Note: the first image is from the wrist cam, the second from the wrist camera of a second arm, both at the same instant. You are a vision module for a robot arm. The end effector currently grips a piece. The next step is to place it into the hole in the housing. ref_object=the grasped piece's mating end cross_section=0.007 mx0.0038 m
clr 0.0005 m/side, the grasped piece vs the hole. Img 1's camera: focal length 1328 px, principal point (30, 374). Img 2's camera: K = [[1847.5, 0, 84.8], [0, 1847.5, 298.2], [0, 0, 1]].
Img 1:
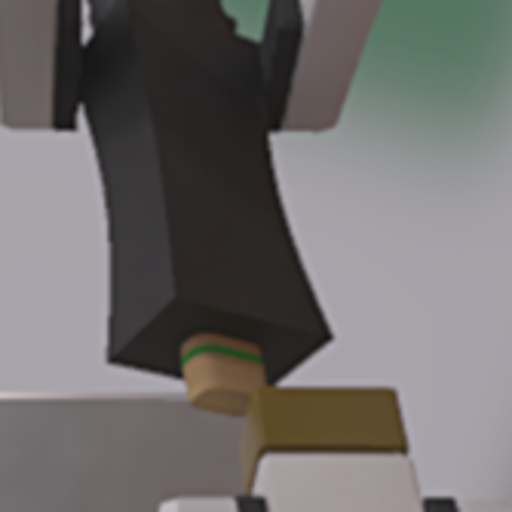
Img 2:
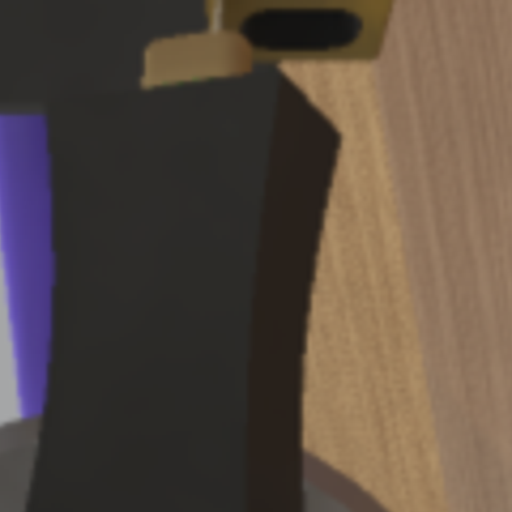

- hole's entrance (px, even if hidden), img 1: (315, 415)
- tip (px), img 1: (229, 402)
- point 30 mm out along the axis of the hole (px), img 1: (272, 167)
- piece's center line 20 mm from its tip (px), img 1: (194, 211)
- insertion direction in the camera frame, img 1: [0.00, 0.77, -0.64]
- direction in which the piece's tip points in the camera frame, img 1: [0.08, 0.85, -0.52]
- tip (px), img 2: (199, 47)
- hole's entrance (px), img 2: (300, 29)
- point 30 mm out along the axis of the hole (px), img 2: (326, 458)
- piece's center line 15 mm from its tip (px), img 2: (184, 264)
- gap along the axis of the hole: 2 mm
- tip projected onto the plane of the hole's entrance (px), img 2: (198, 25)
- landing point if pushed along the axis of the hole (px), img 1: (231, 419)
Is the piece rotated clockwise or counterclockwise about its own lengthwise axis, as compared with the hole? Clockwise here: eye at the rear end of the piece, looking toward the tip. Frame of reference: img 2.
counterclockwise
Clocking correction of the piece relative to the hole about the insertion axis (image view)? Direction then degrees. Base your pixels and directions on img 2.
CW 28 deg
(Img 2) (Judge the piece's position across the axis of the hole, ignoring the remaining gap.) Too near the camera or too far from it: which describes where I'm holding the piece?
Too near the camera.
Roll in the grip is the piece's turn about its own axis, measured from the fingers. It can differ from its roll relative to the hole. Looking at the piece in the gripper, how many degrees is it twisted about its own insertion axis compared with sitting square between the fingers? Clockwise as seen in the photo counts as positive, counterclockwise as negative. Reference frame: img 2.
-28°
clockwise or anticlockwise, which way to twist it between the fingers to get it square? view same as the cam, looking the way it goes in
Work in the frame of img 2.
clockwise
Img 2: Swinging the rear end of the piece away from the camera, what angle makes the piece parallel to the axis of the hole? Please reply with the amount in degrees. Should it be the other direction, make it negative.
-8
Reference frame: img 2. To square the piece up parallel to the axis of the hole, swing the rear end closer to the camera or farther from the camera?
closer
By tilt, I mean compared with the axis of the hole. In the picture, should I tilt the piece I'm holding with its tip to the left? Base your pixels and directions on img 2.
Yes
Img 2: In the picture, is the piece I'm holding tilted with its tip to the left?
No
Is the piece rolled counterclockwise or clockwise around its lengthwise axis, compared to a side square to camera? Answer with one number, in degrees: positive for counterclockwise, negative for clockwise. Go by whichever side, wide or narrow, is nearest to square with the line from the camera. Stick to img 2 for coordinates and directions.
26
